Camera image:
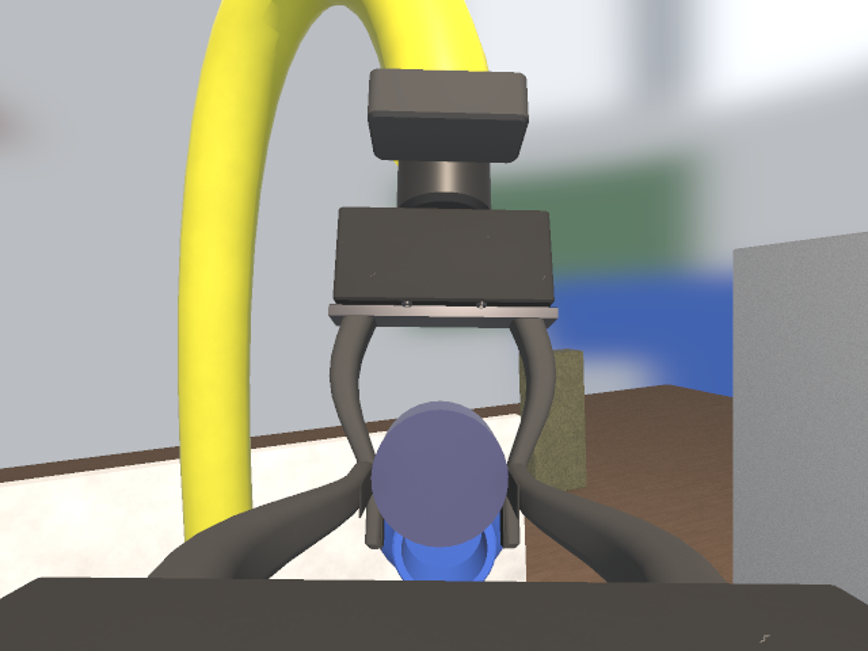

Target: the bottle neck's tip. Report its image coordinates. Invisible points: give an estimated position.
(444, 548)
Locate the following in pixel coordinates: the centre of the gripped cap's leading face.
(439, 461)
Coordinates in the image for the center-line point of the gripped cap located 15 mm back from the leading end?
(439, 473)
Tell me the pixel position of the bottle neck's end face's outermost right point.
(494, 544)
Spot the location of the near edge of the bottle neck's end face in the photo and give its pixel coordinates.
(440, 498)
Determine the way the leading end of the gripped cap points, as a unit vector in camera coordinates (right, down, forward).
[-0.01, 0.01, 1.00]
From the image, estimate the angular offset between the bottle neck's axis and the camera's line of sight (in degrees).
25
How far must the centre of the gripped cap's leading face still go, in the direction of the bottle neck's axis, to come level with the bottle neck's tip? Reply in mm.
3.4 mm
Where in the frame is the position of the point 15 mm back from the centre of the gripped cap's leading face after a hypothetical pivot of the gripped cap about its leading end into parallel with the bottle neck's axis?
(440, 473)
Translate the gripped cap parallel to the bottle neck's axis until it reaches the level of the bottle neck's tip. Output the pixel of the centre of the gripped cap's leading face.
(439, 458)
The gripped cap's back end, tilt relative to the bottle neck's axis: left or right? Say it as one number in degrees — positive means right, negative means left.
-1
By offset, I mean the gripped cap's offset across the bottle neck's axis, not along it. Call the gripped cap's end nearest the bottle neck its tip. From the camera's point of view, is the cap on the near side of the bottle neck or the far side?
The near side.
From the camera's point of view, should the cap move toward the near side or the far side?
Toward the far side.
